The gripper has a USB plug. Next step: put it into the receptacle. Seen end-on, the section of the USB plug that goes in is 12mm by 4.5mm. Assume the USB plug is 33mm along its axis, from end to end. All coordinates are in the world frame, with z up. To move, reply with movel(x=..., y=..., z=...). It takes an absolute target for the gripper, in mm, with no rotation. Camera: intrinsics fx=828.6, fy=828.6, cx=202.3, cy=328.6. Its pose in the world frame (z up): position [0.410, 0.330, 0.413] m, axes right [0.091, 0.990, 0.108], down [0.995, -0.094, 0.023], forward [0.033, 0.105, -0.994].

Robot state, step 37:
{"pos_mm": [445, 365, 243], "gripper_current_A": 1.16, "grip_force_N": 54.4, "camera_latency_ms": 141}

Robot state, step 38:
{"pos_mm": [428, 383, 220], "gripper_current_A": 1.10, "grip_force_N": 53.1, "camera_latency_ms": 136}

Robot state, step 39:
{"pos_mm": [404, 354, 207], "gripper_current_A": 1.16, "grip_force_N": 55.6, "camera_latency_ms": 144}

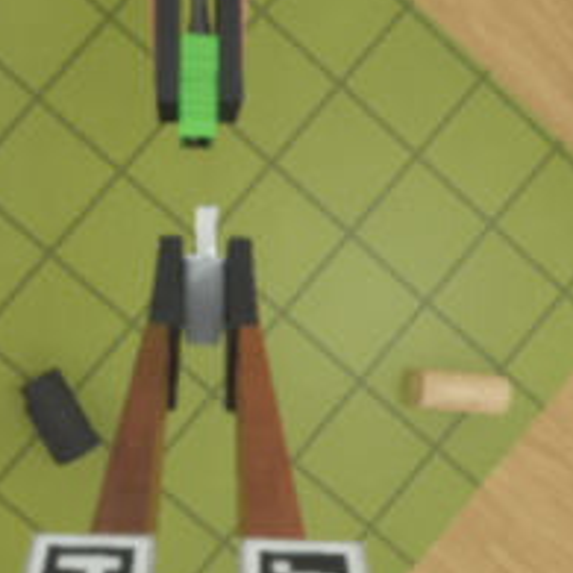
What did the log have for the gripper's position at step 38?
[428, 383, 220]
